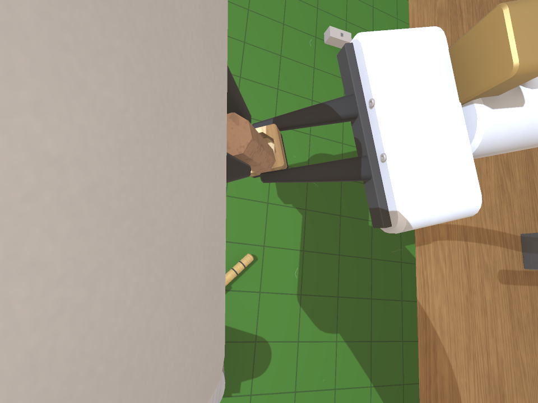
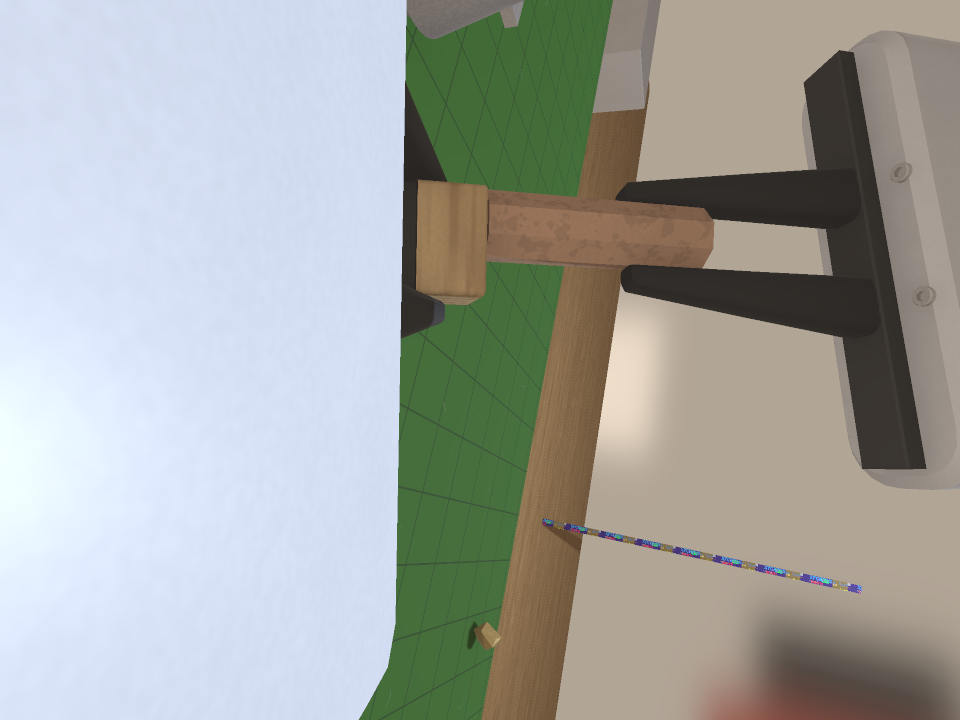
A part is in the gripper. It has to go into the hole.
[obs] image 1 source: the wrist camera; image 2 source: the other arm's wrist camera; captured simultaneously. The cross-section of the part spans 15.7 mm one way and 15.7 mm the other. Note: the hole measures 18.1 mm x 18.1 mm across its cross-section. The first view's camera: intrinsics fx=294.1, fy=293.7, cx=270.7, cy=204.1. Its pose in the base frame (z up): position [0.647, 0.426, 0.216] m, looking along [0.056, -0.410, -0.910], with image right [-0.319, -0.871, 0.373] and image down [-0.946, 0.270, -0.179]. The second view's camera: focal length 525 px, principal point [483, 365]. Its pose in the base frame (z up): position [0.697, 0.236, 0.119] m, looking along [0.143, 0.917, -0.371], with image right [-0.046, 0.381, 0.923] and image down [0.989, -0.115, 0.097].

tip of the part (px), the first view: [260, 158]
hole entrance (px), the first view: [259, 149]
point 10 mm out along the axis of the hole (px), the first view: [255, 145]
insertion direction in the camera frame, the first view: [0.17, 0.00, 0.99]
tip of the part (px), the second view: [482, 226]
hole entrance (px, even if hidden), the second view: [477, 250]
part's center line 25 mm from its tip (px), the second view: [580, 233]
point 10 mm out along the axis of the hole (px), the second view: [517, 252]
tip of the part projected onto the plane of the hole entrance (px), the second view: [477, 225]
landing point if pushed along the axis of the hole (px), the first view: [261, 159]

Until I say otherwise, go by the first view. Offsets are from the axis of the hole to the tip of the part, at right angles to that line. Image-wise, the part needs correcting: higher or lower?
Higher

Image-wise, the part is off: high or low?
Low

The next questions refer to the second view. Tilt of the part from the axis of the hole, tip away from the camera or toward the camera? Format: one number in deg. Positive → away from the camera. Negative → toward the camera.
0.1
